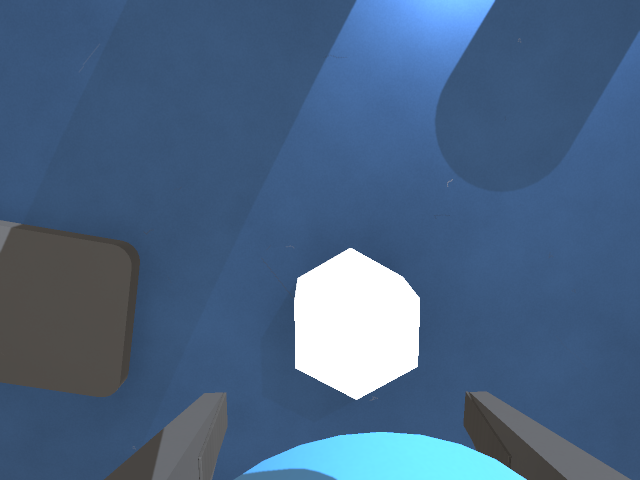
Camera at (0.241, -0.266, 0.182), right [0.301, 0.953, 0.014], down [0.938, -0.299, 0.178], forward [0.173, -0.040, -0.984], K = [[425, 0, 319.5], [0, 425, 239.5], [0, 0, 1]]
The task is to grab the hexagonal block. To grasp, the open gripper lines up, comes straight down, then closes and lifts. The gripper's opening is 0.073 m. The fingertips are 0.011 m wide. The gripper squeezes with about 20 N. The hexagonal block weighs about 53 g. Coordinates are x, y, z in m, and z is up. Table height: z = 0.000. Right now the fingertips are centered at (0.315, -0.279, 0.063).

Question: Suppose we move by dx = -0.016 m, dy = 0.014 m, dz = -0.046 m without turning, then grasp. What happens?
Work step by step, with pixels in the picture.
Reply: Open fingertips: (269, 299) and (448, 299)
Their height above the table: 0.017 m
Way in: clear.
The fingers overlap it by 0.014 m from their tips.
Width at the pads: 0.046 m
Once gripped, the pads press on it head-on.
Weight: about 53 g
Center of mass: (353, 319), 0.009 m horizontally from the middle of where it's gripped
The pads can hold that.
Answer: It's held firmly, and lifts cleanly.

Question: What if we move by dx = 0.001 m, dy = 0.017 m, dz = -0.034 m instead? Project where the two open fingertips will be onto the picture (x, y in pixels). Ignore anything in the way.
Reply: (287, 349) and (476, 349)

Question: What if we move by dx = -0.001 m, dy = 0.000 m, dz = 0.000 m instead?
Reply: (226, 407) and (463, 406)
